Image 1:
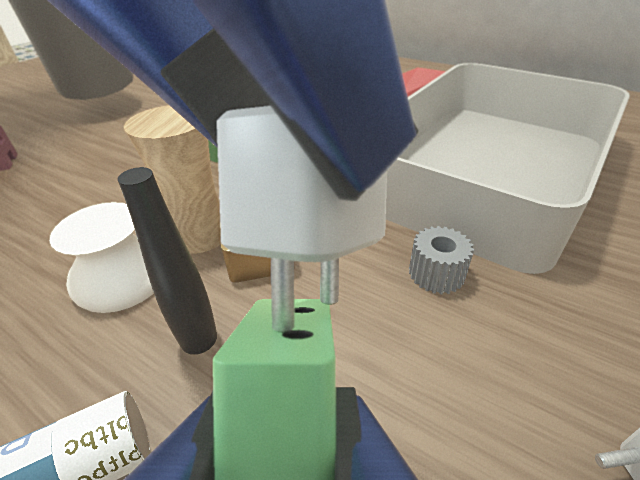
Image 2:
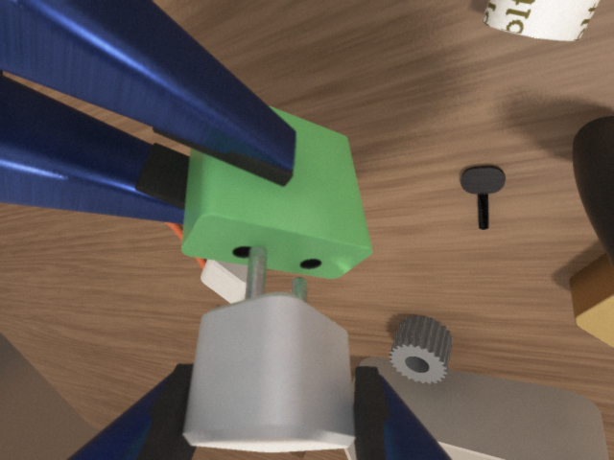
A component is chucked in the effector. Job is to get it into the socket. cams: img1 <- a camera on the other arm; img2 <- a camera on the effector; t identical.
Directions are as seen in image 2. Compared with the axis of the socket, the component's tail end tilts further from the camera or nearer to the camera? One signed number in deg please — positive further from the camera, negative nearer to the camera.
-2
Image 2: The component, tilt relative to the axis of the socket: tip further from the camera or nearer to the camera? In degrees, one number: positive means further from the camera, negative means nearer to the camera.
2
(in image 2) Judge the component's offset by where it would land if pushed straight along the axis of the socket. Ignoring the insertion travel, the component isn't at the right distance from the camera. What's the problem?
It's too far from the camera.
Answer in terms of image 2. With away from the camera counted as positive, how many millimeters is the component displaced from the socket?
2.0 mm
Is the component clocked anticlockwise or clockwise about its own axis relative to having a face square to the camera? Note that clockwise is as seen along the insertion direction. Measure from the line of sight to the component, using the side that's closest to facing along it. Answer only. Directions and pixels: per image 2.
anticlockwise
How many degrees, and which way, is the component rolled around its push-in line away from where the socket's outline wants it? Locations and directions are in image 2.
29° clockwise.
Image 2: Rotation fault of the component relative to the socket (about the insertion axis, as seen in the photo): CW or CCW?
CW
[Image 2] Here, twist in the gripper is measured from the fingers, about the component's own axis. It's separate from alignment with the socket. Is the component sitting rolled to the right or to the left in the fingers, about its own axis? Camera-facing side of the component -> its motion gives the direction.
left
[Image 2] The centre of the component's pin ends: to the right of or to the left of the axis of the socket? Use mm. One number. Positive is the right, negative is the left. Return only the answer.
0.1
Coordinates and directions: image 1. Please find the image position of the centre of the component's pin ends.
[308, 314]
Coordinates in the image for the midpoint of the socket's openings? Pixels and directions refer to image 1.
[300, 320]
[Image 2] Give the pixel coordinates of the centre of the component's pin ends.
[280, 265]
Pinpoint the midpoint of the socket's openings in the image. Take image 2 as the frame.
[279, 258]
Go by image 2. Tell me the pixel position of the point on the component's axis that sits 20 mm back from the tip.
[277, 341]
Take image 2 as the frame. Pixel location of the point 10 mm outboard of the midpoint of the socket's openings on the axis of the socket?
[281, 294]
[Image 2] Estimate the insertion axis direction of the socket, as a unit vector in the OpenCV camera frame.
[-0.10, -0.84, 0.53]
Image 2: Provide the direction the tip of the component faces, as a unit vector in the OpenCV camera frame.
[-0.01, -0.82, 0.57]
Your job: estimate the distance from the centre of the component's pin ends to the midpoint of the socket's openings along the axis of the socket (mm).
1.1
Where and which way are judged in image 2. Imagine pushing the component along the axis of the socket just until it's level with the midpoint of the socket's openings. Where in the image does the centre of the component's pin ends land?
[280, 262]
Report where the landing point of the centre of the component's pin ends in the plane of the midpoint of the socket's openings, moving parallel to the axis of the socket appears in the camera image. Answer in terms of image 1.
[308, 319]
